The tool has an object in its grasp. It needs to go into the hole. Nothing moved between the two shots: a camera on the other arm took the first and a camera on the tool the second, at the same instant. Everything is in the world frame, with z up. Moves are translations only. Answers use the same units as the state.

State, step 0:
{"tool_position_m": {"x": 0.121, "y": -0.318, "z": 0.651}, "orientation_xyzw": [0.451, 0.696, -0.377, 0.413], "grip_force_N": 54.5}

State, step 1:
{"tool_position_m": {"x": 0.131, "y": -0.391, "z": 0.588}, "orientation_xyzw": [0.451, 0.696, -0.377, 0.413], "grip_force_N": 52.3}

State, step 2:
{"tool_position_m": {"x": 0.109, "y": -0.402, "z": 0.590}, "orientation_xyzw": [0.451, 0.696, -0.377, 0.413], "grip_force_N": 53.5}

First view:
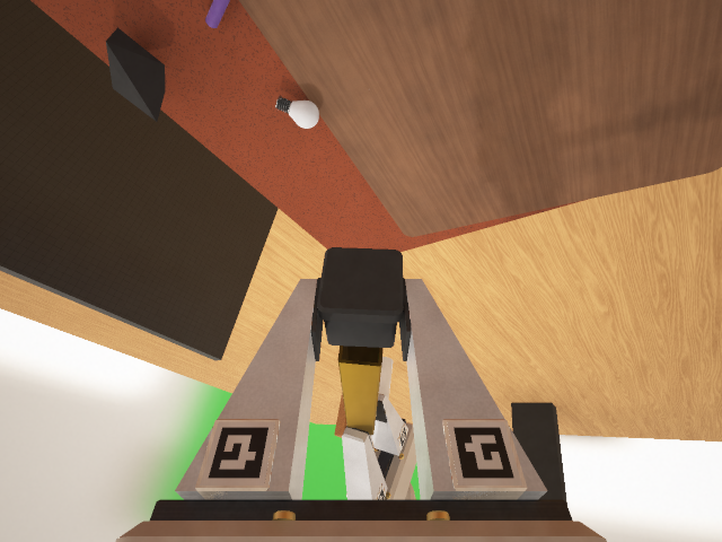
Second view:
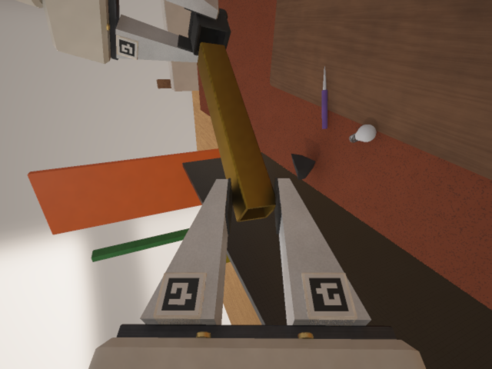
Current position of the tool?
{"x": 0.109, "y": -0.402, "z": 0.590}
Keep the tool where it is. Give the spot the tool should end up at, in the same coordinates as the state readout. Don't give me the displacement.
{"x": 0.109, "y": -0.402, "z": 0.590}
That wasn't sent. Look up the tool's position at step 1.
{"x": 0.131, "y": -0.391, "z": 0.588}
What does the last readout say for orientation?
[0.451, 0.696, -0.377, 0.413]
